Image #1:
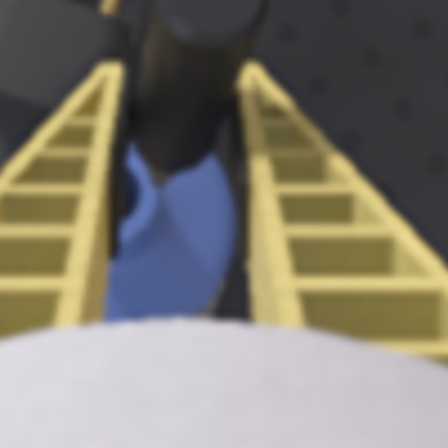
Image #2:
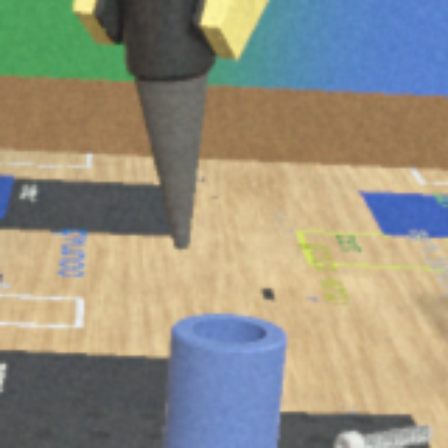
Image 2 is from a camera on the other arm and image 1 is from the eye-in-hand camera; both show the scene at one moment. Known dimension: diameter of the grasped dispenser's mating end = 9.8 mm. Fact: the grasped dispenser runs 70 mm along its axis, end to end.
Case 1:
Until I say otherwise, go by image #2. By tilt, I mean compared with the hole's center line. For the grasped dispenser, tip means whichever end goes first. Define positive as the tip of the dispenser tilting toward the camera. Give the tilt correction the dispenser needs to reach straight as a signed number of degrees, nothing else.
3
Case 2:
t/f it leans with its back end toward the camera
true
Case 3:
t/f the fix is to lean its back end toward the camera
false
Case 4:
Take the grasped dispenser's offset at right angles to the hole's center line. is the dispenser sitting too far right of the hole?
no
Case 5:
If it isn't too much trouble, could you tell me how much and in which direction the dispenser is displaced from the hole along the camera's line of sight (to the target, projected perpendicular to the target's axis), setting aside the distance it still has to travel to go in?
3.0 mm away from the camera
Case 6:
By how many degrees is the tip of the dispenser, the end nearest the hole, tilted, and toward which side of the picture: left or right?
7° to the right
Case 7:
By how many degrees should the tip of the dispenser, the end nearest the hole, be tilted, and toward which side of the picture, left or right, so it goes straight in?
7° to the left
